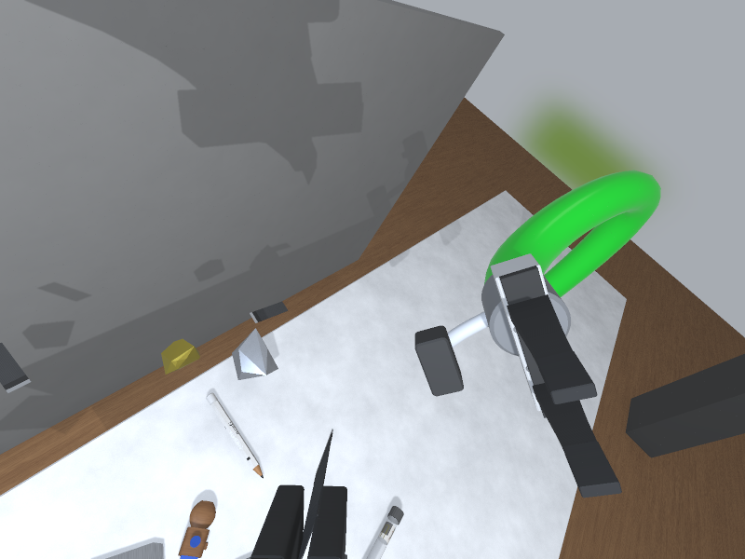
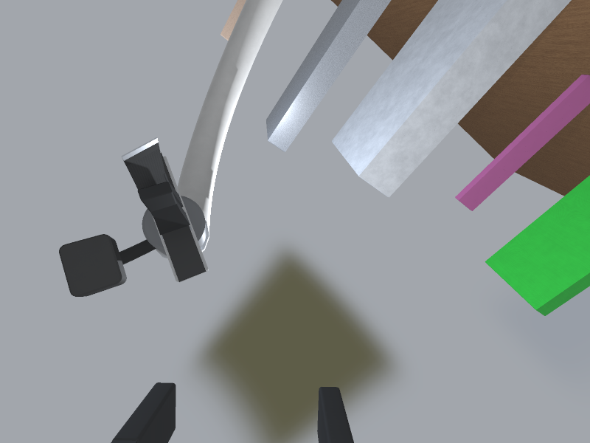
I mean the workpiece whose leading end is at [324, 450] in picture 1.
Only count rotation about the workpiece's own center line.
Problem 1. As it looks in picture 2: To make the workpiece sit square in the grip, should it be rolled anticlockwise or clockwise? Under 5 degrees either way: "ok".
Clockwise

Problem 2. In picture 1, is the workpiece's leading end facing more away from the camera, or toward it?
Away

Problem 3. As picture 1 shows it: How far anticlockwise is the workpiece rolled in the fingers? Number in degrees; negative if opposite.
-19

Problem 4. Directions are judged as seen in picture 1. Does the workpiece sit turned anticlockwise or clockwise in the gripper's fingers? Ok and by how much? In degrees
Clockwise, 19 degrees

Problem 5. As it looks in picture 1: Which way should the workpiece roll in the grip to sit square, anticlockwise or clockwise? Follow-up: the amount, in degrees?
Anticlockwise, 19 degrees
